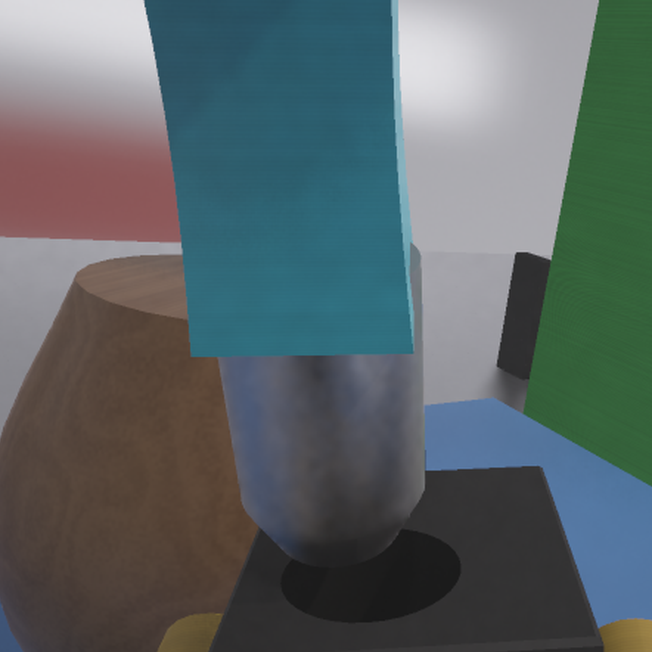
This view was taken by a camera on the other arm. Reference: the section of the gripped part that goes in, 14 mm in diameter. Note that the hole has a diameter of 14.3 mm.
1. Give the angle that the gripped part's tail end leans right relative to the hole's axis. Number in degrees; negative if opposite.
+0.1
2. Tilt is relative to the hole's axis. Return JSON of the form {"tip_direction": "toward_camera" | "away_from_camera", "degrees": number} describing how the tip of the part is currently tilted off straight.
{"tip_direction": "away_from_camera", "degrees": 11.2}
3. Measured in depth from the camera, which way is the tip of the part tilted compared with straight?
Away from the camera
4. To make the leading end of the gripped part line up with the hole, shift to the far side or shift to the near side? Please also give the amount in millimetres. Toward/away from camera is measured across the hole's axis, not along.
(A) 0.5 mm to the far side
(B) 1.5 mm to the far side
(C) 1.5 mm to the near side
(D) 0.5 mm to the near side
C
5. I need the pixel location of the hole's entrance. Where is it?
(372, 570)
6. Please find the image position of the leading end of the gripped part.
(338, 526)
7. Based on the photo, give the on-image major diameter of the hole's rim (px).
180
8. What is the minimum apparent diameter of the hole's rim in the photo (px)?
93
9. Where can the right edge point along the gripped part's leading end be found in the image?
(398, 520)
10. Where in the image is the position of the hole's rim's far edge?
(367, 529)
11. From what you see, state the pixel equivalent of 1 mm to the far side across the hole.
6.5
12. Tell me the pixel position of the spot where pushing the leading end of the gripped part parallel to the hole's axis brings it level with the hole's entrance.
(342, 564)
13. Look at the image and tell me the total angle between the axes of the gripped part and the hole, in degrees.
11.2
